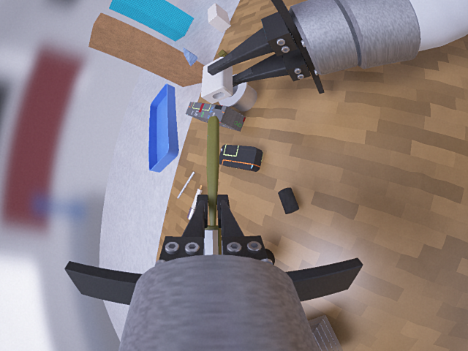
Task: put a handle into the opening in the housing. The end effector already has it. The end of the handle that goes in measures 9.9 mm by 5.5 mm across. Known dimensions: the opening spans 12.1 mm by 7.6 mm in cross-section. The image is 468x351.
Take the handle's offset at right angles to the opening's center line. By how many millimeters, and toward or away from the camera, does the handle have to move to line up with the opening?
4.1 mm away from the camera.
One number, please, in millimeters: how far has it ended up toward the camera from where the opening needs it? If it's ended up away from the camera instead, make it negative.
+4.1 mm
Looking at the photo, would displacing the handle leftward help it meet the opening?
No
